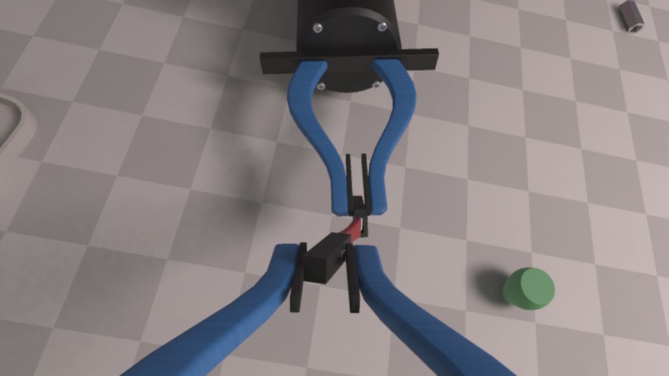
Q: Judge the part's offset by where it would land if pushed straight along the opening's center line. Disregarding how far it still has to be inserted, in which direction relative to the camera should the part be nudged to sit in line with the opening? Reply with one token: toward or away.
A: away

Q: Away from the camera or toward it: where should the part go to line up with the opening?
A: Away from it

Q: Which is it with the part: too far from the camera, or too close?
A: Too close to the camera, 2.9 mm.

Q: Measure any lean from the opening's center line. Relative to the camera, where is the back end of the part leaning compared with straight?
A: Toward the camera

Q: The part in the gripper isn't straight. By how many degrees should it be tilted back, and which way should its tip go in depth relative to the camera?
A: 12°, tip toward the camera

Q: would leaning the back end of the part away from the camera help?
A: yes

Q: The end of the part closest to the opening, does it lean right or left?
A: It leans right.
